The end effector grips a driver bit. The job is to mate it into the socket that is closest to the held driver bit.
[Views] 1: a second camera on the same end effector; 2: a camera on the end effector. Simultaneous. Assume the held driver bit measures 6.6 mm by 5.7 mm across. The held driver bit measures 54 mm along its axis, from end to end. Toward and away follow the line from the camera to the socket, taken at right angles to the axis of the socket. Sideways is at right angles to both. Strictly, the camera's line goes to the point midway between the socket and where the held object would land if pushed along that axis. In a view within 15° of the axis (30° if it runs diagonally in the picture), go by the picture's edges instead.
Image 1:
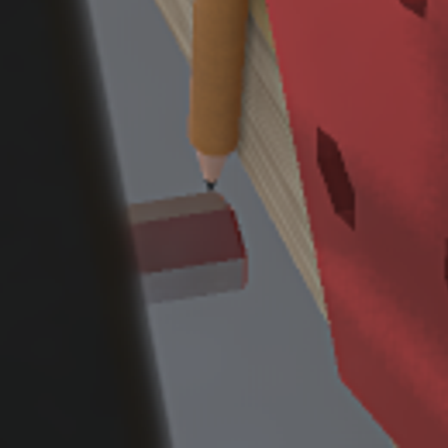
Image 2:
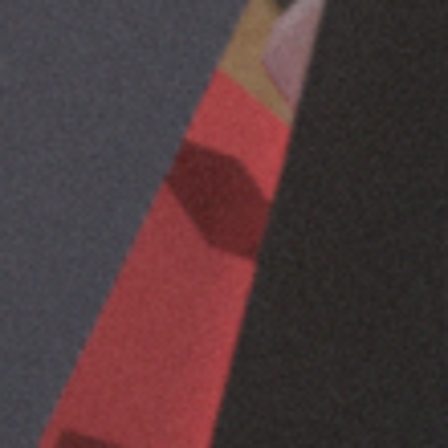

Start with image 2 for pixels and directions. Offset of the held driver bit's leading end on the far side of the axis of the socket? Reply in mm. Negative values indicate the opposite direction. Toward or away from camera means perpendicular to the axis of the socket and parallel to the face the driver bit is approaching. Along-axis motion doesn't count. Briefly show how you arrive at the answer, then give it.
Image 2: leading end at [309, 89], socket at [224, 201]
Image 1: leading end at [235, 238], socket at [335, 177]
Let g be the gap along the axis, d the offset away from image 2's camera, and s the offset to the right in image 2
s ≈ -0.7 mm
In image 2 it looks 5.8 mm out along the axis: 0.87 g + 0.5 d = 5.8
In image 1 it looks 2.7 mm across the axis (down is positive): -0.57 d - 0.82 s = 2.7
Solving: g = 8.8 mm, d = -3.7 mm
=> -3.7

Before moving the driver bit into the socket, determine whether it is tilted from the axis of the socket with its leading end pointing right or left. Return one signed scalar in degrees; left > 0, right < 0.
0
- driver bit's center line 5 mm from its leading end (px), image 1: [164, 249]
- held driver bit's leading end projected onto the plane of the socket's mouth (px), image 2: [183, 220]
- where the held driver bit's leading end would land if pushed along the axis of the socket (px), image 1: [357, 215]
